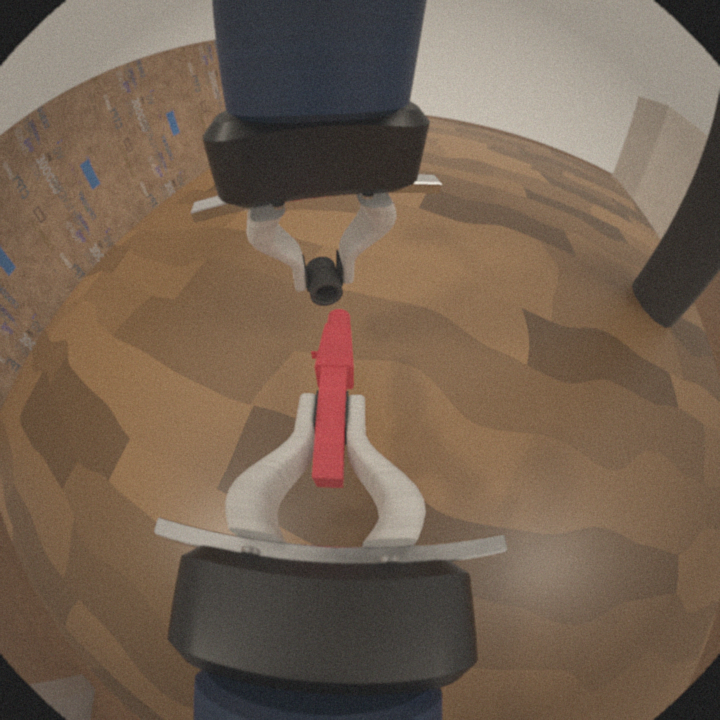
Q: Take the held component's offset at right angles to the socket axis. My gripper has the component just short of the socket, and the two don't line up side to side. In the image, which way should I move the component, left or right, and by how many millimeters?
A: Left, 3.4 mm
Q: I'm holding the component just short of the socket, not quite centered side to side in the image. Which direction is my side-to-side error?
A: Rightward.
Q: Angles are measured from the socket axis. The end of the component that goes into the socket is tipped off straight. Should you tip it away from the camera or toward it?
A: toward
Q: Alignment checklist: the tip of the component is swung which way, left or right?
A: right
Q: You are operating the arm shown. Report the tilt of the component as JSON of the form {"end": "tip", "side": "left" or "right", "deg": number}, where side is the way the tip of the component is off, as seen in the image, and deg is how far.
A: {"end": "tip", "side": "right", "deg": 14}
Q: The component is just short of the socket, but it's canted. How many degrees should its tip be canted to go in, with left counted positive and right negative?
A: +14°
